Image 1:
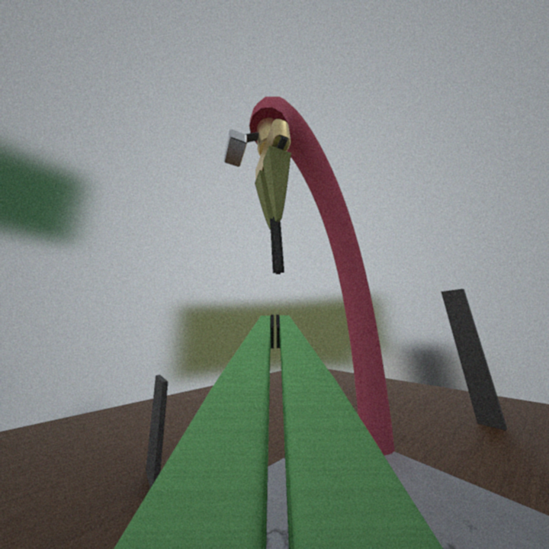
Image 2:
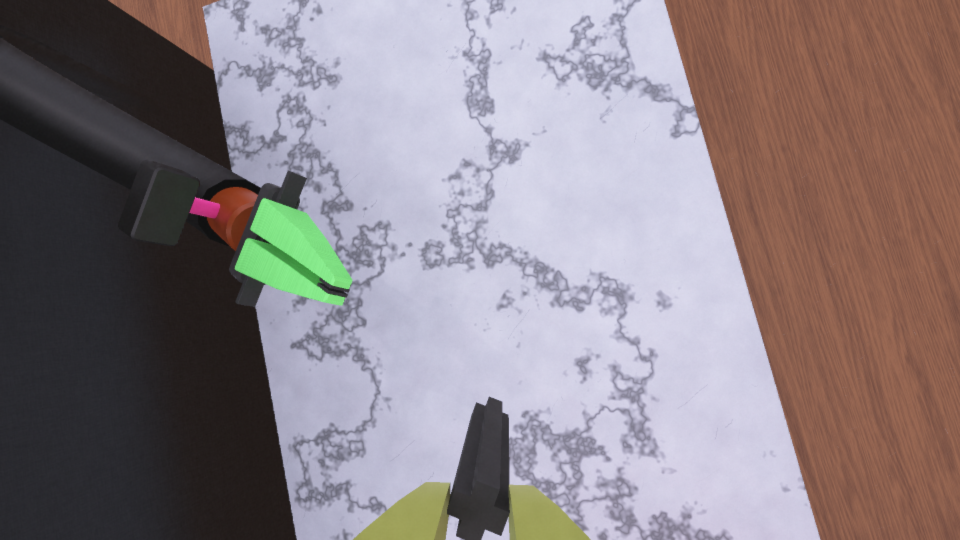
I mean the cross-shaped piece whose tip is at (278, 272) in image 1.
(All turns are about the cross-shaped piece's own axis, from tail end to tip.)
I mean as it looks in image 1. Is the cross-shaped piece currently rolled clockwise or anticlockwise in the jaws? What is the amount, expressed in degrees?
19 deg anticlockwise
